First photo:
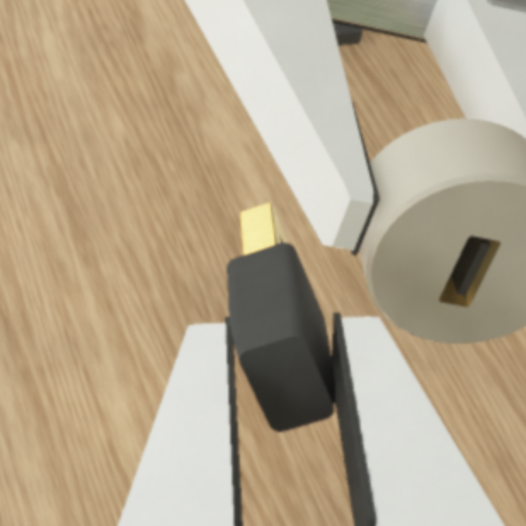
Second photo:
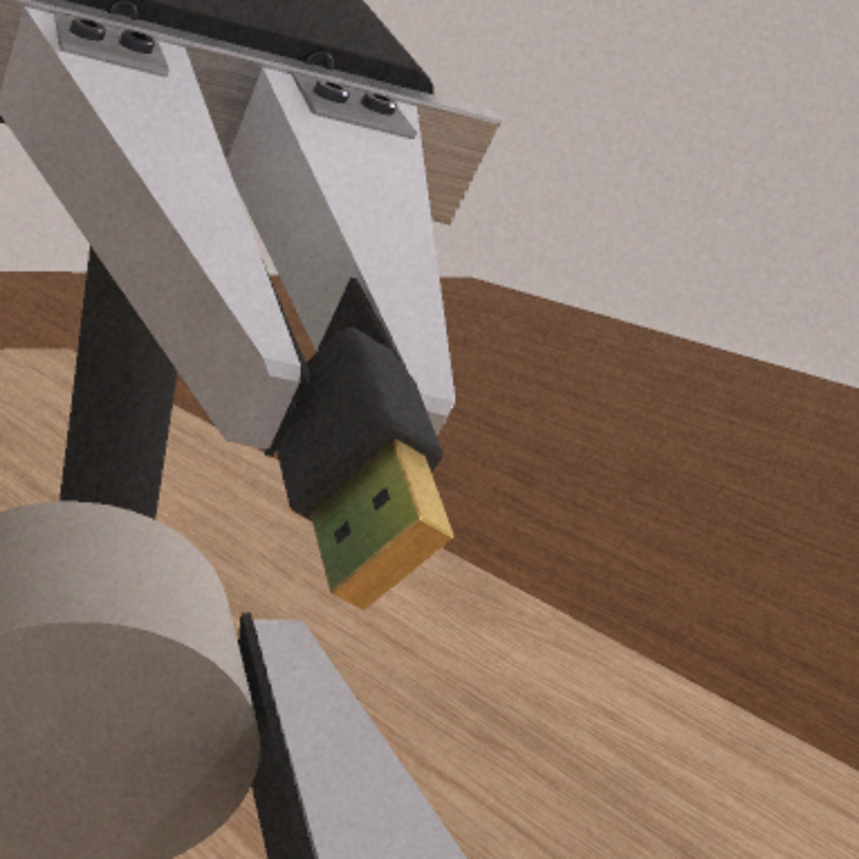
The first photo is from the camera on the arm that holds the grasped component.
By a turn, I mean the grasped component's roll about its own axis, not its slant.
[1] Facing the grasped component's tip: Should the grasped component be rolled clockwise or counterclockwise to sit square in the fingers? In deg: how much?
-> counterclockwise, 19 degrees
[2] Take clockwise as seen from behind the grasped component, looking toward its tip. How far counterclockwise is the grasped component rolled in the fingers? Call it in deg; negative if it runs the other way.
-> 19
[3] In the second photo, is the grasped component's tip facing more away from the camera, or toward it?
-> toward
